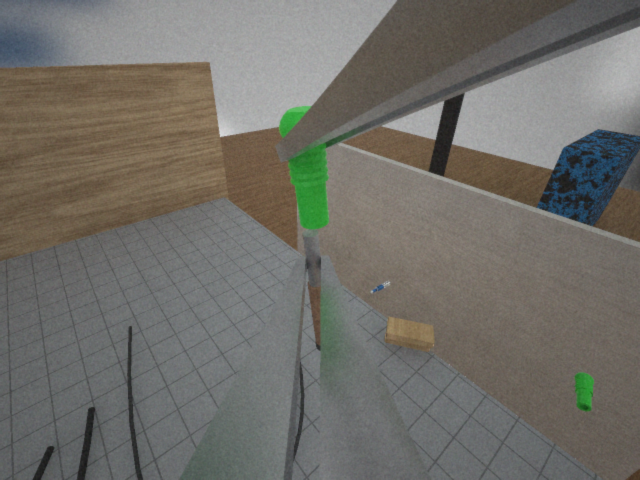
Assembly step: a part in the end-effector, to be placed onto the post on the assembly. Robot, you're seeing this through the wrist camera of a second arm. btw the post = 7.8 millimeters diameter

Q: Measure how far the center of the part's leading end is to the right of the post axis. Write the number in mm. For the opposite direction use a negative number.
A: 2.8

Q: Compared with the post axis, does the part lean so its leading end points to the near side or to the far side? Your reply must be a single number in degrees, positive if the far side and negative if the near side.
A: 1

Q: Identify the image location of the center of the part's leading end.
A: (314, 222)

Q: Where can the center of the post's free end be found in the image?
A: (310, 232)

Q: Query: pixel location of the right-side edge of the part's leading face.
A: (329, 220)

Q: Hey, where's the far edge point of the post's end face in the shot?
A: (309, 229)

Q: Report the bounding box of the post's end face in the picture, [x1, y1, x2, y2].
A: [302, 228, 318, 237]

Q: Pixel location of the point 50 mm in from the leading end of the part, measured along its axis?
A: (301, 113)

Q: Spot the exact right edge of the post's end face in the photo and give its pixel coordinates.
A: (318, 232)

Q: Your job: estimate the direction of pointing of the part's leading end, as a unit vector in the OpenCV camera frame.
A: [0.10, 0.84, 0.54]

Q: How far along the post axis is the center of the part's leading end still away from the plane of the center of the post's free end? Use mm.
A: 5.8 mm

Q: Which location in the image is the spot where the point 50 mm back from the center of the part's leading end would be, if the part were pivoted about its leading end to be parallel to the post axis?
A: (302, 113)

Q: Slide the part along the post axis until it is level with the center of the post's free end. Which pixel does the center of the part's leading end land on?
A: (315, 232)

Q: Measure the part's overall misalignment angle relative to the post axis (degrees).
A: 1°
